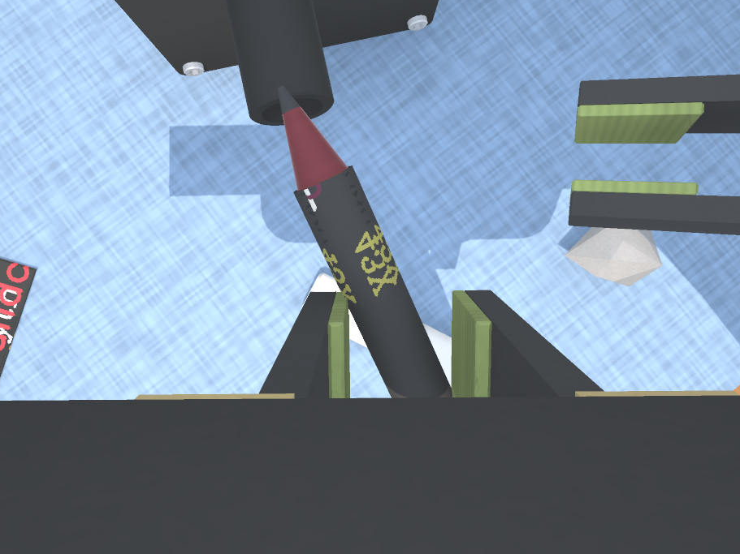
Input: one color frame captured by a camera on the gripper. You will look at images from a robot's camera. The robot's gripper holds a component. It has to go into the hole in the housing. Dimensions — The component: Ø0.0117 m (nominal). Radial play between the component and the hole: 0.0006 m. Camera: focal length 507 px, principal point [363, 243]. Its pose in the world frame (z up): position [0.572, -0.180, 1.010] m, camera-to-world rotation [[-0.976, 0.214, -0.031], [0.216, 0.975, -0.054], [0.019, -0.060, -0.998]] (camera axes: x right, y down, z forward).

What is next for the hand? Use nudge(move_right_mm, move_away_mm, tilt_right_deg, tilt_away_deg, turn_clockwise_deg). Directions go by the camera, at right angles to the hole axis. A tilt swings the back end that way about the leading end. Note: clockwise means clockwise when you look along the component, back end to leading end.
nudge(1.3, 14.4, -13, -14, 0)

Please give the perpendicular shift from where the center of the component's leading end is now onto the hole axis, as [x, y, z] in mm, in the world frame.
[-0.5, 0.0, -14.4]

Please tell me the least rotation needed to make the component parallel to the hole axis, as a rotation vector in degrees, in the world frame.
[15, 0, -12]

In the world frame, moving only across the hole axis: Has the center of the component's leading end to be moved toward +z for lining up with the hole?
no
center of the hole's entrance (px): [292, 111]
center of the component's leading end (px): [280, 86]
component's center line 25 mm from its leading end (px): [340, 216]
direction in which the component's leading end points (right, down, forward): [-0.41, -0.89, -0.21]

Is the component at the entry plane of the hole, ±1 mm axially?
yes
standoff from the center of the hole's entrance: 0.3 mm
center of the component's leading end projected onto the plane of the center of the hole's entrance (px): [279, 85]
